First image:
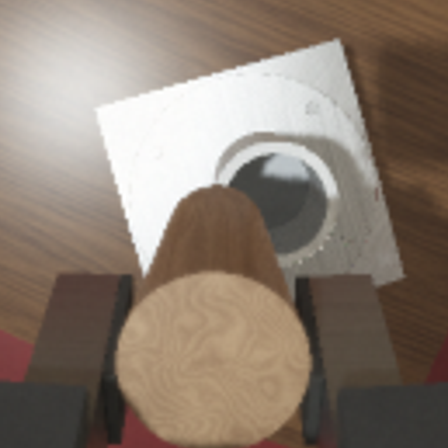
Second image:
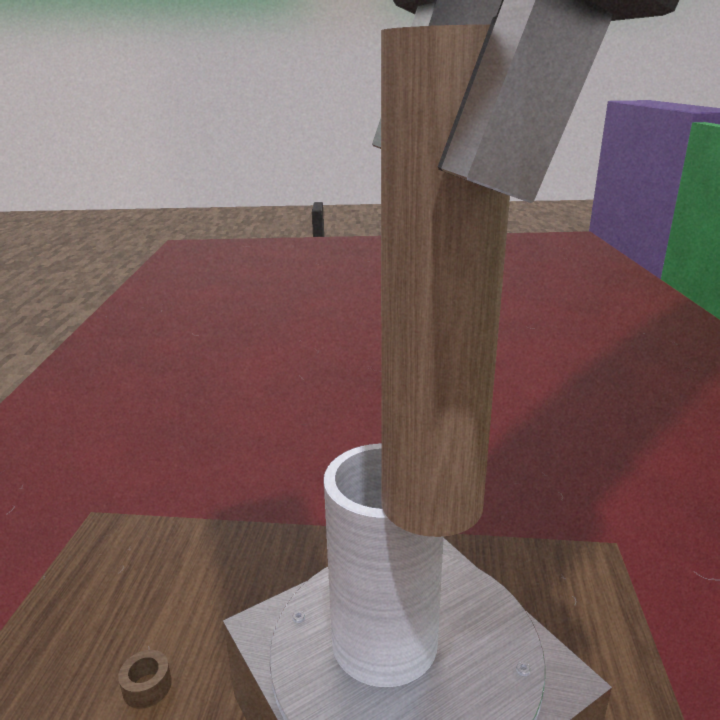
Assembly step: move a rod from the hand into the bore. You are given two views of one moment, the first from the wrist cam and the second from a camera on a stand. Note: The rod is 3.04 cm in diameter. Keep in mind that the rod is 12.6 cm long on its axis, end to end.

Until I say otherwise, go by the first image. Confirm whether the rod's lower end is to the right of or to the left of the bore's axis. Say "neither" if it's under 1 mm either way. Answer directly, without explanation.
Left
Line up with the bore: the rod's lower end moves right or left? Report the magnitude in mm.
Right, 18.6 mm
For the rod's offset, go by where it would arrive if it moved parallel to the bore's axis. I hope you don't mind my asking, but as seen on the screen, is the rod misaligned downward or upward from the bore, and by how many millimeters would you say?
Downward, 8.5 mm
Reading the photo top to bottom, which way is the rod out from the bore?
Toward the bottom
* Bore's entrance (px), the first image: [275, 205]
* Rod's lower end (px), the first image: [215, 233]
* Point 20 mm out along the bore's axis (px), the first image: [280, 214]
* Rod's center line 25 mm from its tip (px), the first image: [215, 247]
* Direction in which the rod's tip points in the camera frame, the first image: [0.01, 0.04, 1.00]
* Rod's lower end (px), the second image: [431, 502]
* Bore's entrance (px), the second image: [384, 476]
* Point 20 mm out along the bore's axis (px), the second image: [385, 423]
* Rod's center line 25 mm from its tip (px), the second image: [434, 431]
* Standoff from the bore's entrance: 1.6 mm
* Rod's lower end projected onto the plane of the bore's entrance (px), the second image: [431, 506]
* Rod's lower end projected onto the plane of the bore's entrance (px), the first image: [215, 232]
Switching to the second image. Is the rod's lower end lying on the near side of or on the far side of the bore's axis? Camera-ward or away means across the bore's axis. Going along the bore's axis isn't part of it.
Near side
